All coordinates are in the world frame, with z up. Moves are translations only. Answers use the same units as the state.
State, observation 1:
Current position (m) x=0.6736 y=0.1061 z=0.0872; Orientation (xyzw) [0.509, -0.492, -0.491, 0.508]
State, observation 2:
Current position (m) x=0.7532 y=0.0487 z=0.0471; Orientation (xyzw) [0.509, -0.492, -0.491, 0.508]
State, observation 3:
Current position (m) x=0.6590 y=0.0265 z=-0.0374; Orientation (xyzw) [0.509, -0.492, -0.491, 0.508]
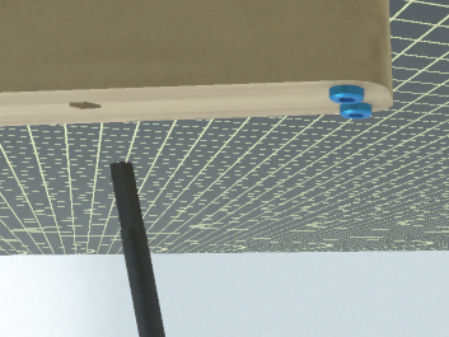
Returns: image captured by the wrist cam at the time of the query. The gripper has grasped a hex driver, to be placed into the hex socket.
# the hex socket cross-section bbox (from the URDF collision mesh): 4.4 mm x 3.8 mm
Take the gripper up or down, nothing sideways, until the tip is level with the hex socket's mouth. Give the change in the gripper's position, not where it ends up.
x=0.0000 y=0.0000 z=-0.0063
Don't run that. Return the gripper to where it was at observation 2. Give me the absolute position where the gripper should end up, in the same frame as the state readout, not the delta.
x=0.7532 y=0.0487 z=0.0471
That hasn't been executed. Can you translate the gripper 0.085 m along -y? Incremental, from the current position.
x=0.0000 y=-0.0850 z=0.0000
